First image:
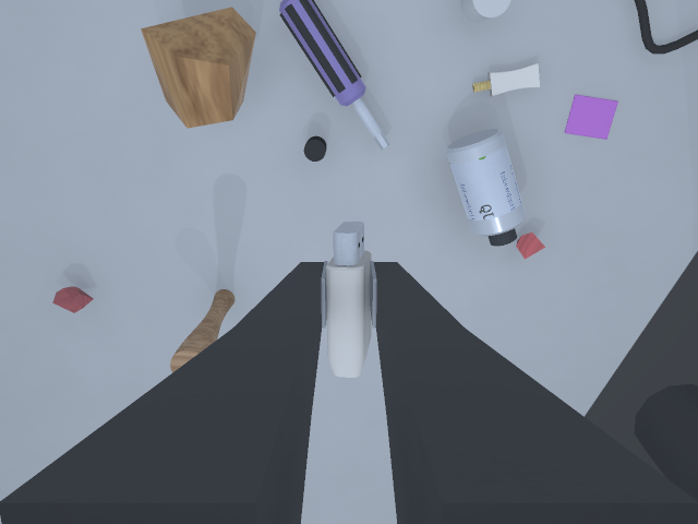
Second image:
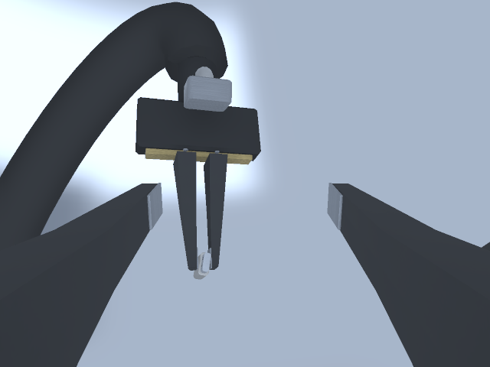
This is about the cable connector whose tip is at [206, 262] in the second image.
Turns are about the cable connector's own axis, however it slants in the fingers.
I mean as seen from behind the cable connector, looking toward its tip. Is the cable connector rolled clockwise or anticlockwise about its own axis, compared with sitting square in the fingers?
anticlockwise
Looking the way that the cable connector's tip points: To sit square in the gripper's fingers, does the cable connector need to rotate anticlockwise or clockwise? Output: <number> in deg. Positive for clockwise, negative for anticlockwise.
+9
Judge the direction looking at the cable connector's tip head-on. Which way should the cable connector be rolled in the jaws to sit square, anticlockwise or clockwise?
anticlockwise
